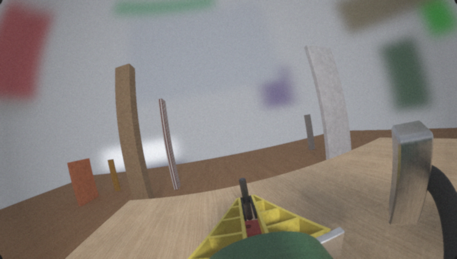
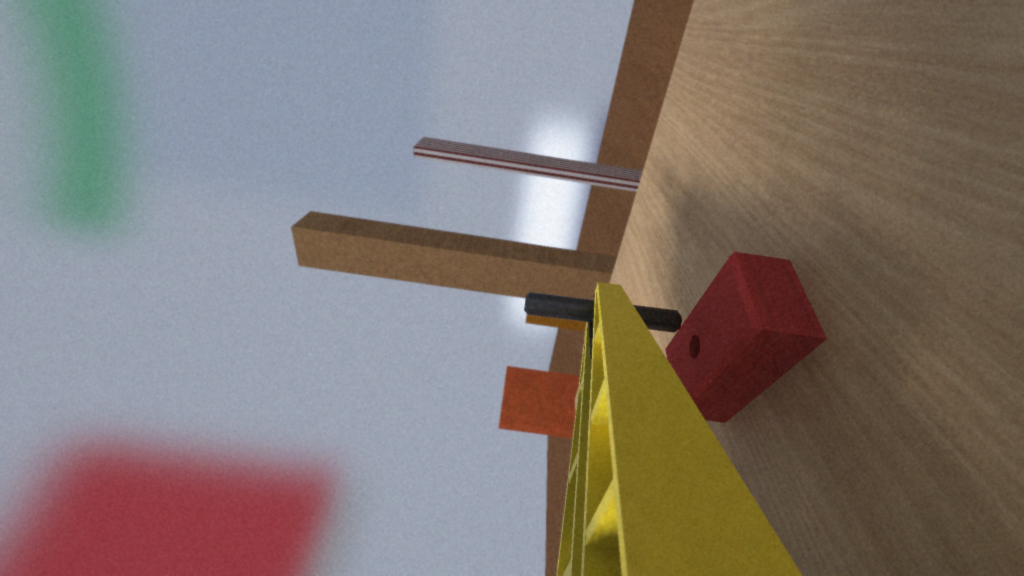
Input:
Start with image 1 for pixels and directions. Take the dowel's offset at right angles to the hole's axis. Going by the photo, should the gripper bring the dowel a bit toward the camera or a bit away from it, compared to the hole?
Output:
A bit toward the camera, 6.4 mm.
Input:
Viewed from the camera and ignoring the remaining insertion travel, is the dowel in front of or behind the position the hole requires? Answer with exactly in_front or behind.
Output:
behind
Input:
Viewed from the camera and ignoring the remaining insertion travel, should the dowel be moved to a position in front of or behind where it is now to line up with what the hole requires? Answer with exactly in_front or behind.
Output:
in_front
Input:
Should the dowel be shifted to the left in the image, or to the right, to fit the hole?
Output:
It should be shifted to the left.
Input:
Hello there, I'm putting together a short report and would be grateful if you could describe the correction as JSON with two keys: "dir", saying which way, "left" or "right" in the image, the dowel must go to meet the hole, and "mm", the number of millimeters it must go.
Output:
{"dir": "left", "mm": 3.4}
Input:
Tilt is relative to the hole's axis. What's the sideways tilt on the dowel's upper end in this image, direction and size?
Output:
Left, 2°
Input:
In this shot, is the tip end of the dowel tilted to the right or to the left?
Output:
It's tilted to the right.
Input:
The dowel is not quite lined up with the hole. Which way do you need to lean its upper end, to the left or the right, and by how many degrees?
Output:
To the right, 2°
